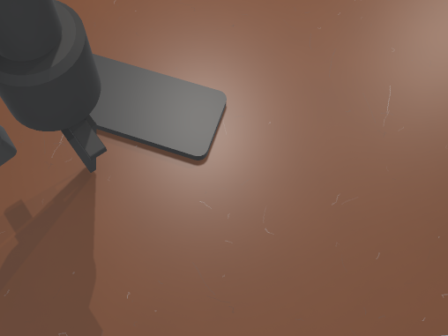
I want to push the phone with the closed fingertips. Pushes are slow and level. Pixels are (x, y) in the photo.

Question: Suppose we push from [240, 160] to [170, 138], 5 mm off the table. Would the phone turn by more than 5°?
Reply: Yes.

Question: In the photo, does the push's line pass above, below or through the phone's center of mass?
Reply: Below it
